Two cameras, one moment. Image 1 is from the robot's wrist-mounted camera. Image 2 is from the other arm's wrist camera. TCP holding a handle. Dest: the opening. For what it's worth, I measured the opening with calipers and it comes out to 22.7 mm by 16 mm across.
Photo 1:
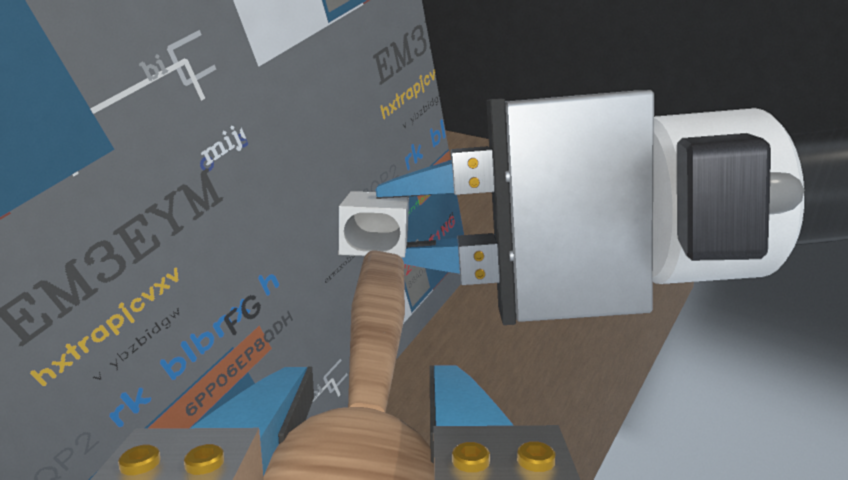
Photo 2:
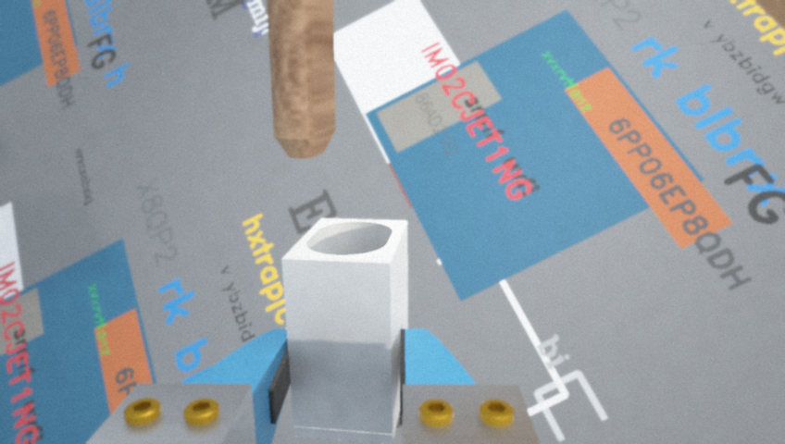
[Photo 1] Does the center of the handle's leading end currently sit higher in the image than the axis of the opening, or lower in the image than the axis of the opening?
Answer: Lower

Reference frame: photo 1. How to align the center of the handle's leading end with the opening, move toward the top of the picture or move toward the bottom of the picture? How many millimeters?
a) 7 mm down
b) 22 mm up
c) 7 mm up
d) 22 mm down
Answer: c

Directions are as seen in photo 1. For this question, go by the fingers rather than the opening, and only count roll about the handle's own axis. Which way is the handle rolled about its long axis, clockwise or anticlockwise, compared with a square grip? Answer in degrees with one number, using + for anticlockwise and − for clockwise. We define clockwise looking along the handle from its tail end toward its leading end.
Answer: -11

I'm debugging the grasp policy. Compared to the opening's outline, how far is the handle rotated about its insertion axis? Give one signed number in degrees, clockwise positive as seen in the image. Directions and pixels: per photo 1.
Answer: 8°

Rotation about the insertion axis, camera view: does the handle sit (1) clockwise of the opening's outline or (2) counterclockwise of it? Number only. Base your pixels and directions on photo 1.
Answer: 1

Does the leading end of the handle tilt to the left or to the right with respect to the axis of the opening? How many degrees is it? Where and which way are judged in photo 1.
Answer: Left, 3 degrees

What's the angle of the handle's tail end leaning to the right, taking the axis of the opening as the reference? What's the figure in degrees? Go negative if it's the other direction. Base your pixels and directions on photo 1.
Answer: 3

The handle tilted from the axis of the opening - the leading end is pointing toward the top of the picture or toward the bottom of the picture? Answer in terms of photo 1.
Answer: Down

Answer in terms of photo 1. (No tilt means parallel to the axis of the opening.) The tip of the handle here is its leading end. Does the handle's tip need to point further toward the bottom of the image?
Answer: No
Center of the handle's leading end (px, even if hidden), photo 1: [383, 260]
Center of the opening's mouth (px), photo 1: [372, 232]
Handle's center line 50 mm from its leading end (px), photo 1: [379, 301]
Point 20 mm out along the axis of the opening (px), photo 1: [367, 244]
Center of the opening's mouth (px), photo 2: [350, 236]
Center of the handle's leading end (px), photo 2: [306, 153]
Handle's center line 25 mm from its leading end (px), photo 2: [301, 9]
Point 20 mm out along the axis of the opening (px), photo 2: [347, 138]
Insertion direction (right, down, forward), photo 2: [0.01, 0.96, 0.27]
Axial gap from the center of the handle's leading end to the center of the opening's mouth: 18 mm
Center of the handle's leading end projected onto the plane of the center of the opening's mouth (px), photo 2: [311, 245]
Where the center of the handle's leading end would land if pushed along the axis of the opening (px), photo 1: [387, 248]
